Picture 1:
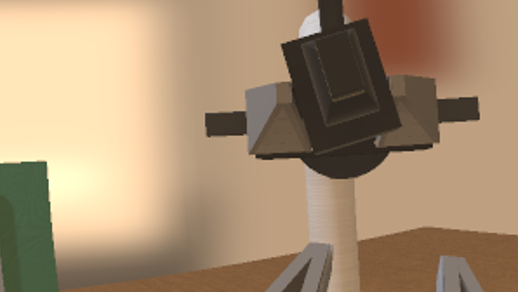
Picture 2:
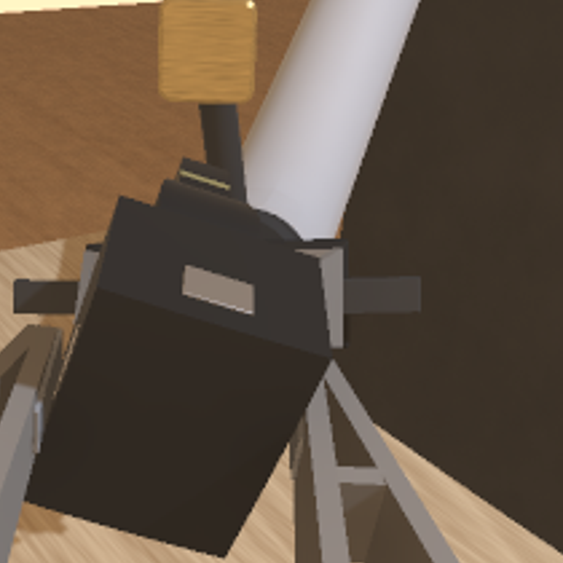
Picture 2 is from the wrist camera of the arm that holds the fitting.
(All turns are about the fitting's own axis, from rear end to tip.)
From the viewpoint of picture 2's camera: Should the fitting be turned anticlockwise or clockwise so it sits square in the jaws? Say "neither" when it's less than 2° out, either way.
anticlockwise
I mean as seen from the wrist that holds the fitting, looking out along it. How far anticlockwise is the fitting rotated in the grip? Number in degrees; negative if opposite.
-13.7
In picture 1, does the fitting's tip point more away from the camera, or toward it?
toward
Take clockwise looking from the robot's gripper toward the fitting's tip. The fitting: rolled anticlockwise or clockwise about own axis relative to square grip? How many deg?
clockwise, 13.7°
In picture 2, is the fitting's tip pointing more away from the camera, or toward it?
away
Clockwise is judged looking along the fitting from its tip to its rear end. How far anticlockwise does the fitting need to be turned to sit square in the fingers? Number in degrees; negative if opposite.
-13.7
